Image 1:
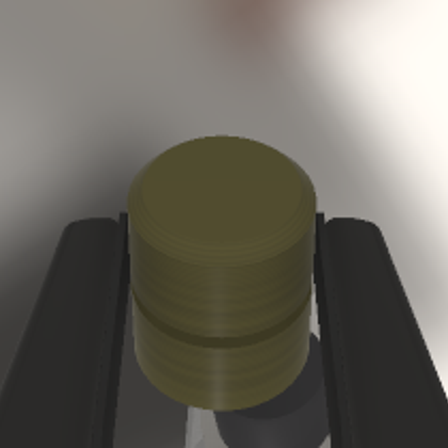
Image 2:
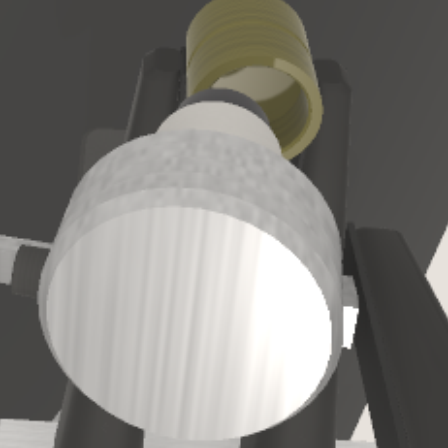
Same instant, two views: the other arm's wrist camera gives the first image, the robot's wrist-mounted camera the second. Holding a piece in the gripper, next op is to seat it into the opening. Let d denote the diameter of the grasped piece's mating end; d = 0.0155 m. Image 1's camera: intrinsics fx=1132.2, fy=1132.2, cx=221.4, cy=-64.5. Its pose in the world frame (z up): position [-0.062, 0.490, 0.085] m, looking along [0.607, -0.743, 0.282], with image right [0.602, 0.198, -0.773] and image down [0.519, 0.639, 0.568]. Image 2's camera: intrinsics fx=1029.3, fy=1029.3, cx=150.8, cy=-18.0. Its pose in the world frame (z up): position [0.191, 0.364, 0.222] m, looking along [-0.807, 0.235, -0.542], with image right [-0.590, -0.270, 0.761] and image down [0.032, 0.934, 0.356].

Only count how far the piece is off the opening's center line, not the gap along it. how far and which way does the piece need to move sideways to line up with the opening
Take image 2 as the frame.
5.6 mm right
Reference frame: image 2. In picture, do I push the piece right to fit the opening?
Yes
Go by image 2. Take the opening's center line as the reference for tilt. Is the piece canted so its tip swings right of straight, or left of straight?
Right
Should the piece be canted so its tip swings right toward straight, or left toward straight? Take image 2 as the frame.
Left
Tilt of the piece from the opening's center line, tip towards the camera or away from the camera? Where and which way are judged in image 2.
Away
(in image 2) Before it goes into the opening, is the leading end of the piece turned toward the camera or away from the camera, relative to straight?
away
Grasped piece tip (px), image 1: (266, 365)
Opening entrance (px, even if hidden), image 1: (221, 337)
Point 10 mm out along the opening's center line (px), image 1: (221, 393)
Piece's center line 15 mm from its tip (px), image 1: (280, 437)
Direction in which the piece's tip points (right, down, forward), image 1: [-0.14, -0.83, -0.54]
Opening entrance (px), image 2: (255, 113)
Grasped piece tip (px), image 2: (221, 130)
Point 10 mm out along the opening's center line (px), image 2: (260, 150)
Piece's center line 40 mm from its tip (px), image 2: (192, 293)
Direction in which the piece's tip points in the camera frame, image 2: [0.15, -0.36, 0.92]
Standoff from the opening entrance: 0.45 cm
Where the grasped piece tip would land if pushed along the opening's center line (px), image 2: (220, 113)
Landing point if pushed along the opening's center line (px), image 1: (267, 340)
